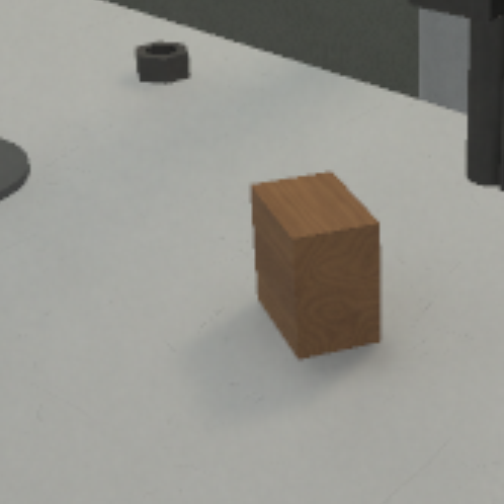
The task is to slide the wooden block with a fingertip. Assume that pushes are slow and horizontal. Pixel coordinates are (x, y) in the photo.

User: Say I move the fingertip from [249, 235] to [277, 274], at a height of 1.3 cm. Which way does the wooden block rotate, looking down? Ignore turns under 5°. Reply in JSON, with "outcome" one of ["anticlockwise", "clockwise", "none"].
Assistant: {"outcome": "anticlockwise"}
